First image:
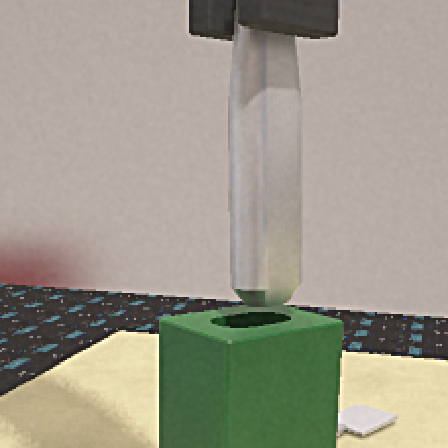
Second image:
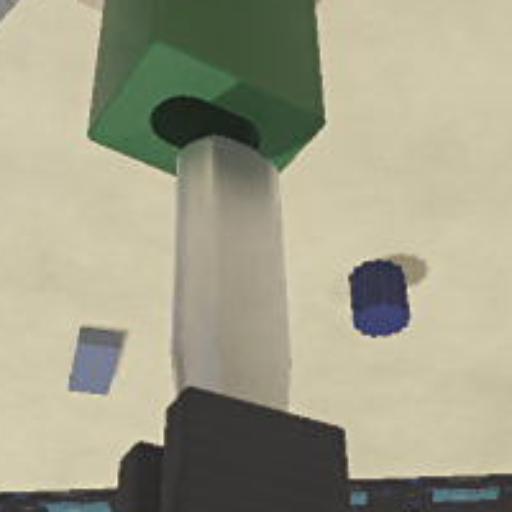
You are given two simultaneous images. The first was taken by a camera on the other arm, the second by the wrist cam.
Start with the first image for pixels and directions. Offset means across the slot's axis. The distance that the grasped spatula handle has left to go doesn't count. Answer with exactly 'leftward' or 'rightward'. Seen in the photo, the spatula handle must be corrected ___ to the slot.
leftward
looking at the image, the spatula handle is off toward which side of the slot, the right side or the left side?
the right side
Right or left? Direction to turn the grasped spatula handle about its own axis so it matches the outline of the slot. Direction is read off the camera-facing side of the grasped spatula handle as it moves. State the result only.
Left
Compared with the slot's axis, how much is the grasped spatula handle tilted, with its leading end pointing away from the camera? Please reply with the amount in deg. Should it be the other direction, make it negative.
-1.5
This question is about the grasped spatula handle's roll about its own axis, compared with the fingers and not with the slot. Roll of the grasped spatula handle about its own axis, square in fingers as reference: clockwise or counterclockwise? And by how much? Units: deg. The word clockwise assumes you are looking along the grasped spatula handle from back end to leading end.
Clockwise, 1.2 degrees
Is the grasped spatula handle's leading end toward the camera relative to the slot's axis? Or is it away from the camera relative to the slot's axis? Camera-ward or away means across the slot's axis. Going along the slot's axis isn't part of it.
Away
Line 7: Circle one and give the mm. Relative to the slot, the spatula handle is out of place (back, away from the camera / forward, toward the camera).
Back, away from the camera, 2.7 mm
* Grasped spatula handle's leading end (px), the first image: [267, 303]
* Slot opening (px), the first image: [251, 319]
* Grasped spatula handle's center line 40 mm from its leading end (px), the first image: [265, 101]
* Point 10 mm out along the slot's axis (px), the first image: [252, 270]
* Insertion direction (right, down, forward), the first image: [-0.01, 0.98, 0.21]
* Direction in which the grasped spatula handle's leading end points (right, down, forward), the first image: [0.02, 0.98, 0.18]
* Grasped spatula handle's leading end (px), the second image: [228, 153]
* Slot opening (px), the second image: [205, 131]
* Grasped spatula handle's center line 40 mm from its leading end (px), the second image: [231, 362]
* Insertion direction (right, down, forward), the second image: [0.00, -0.77, 0.64]
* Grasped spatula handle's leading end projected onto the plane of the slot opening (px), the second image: [228, 141]
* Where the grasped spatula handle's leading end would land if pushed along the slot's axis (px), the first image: [266, 316]
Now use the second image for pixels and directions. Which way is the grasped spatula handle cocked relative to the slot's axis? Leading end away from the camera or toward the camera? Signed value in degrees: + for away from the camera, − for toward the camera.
2.6
